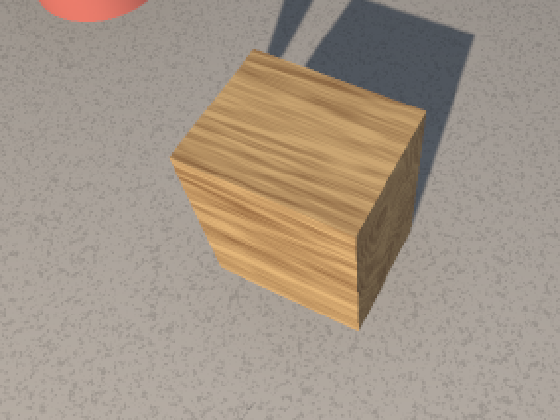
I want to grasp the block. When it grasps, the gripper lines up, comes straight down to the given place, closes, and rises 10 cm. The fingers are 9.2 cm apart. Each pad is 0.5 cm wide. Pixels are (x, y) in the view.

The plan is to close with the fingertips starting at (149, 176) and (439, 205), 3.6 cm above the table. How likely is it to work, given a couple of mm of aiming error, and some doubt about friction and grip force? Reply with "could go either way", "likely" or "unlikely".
likely
